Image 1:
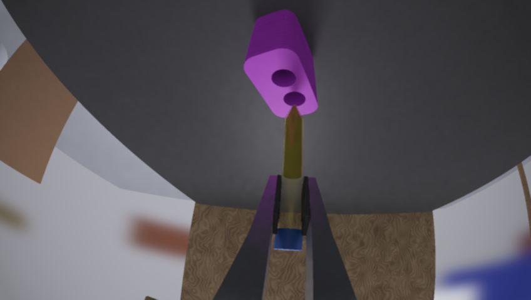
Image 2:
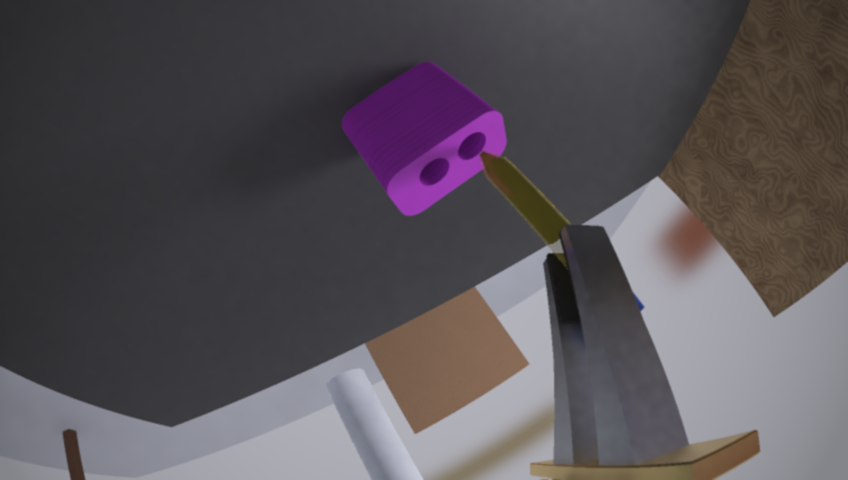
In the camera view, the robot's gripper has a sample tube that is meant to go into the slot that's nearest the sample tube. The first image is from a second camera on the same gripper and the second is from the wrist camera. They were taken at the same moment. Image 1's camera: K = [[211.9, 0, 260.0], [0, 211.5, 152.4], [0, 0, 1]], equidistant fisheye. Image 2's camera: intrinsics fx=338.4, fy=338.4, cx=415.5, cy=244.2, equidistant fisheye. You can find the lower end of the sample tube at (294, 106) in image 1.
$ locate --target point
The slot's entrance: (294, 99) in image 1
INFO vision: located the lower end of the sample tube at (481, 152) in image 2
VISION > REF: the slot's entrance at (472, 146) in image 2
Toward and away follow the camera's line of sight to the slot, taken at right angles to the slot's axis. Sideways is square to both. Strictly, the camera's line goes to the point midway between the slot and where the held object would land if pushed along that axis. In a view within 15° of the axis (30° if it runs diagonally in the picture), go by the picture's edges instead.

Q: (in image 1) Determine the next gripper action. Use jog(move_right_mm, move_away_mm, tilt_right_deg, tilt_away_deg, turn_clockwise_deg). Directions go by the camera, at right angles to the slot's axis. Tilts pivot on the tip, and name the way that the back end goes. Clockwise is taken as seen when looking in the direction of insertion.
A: jog(0.2, -1.2, 0, 0, 0)
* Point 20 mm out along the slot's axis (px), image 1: (294, 120)
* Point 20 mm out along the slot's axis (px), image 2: (497, 171)
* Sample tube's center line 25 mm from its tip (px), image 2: (514, 186)
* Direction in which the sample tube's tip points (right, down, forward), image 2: [-0.49, -0.72, 0.49]
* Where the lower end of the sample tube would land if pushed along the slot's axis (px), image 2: (474, 145)
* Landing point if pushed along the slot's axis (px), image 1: (294, 100)
